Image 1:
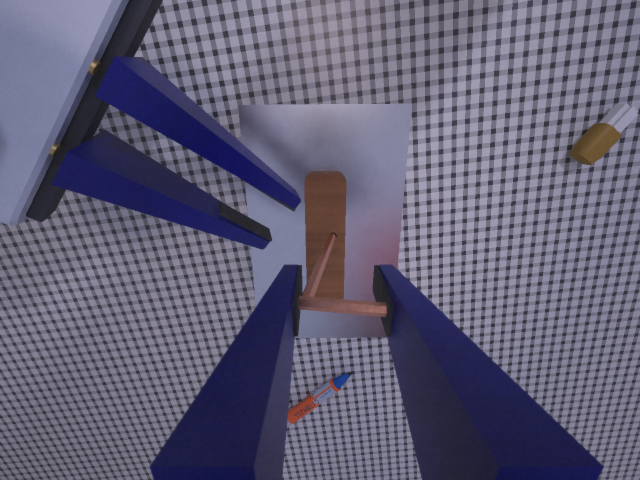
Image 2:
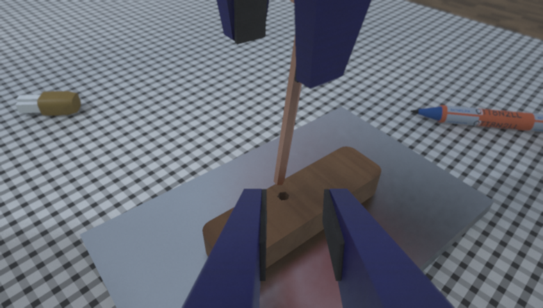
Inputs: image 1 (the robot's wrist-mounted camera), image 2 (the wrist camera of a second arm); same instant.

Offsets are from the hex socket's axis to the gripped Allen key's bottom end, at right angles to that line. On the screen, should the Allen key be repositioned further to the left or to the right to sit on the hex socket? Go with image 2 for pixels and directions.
It should be repositioned further to the right.

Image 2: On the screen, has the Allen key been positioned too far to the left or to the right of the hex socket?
It has been positioned too far to the left.

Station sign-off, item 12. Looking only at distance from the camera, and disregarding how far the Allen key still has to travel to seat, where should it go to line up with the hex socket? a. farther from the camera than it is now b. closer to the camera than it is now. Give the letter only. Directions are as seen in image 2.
a

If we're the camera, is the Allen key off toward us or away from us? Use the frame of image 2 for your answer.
toward us

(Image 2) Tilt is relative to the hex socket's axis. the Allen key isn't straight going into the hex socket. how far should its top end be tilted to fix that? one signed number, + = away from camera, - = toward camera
+8°

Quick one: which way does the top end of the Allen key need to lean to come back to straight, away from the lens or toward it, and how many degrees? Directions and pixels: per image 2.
Away from the lens, 8°

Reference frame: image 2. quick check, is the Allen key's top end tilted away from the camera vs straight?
no

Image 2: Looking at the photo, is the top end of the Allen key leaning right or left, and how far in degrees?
Right, 4°
